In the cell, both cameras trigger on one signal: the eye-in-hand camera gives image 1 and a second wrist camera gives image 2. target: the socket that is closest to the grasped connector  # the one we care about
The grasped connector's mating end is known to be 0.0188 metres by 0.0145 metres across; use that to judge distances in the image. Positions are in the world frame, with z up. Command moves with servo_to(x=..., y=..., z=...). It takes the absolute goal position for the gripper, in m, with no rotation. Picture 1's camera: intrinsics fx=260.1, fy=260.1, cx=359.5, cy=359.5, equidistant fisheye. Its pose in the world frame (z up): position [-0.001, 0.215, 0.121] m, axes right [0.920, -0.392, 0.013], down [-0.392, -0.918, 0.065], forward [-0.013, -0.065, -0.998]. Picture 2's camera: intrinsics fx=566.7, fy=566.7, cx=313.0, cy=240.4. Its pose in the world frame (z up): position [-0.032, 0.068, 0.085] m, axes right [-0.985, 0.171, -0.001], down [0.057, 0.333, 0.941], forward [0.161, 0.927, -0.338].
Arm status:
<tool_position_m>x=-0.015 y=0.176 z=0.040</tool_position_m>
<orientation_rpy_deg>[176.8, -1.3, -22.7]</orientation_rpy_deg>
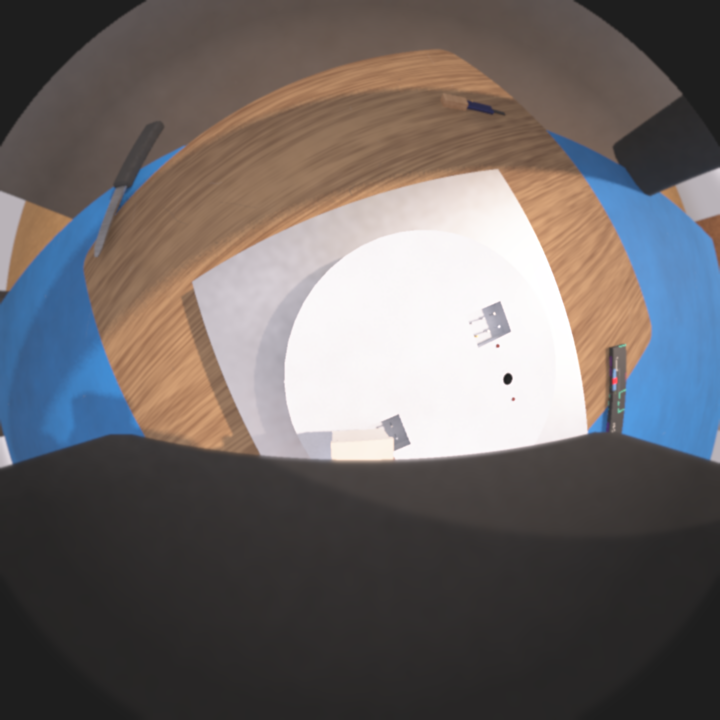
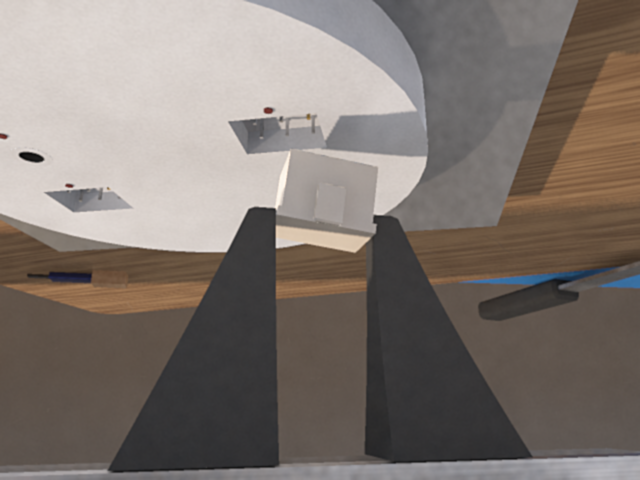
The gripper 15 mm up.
servo_to(x=-0.015, y=0.176, z=0.055)
